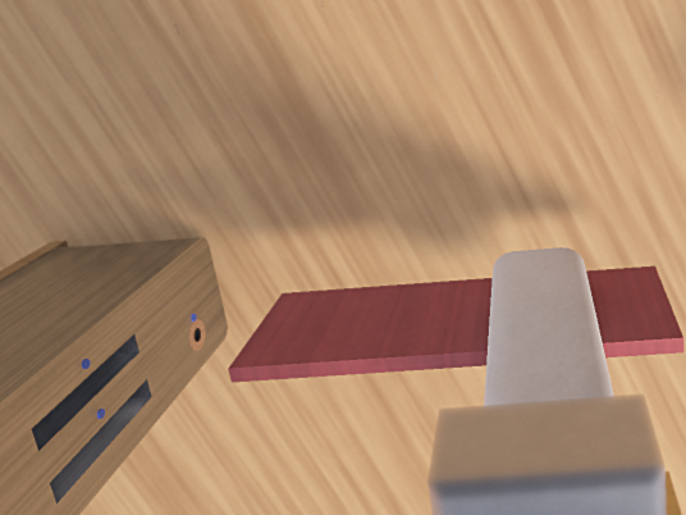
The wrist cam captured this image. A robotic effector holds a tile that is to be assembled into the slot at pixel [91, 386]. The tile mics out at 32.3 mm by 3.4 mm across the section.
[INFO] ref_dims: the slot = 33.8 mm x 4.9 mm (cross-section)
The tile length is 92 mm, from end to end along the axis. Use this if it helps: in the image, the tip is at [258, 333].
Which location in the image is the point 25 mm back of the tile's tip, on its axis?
[367, 326]
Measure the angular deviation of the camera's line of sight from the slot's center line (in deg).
55
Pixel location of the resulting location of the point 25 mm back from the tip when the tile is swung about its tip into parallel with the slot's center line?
[366, 326]
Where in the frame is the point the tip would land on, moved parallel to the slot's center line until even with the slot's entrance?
[135, 341]
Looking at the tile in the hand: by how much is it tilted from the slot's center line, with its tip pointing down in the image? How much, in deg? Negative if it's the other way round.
0
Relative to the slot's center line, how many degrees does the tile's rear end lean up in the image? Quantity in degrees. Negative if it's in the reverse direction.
0
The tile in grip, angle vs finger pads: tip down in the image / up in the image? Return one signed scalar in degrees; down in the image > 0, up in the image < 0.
0
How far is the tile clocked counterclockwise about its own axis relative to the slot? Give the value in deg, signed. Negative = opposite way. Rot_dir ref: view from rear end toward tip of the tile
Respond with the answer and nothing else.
1
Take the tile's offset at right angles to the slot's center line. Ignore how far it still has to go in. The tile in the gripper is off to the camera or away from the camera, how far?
Away from the camera, 14.0 mm.
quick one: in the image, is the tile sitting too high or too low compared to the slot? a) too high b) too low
a
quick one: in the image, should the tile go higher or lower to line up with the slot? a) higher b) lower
b
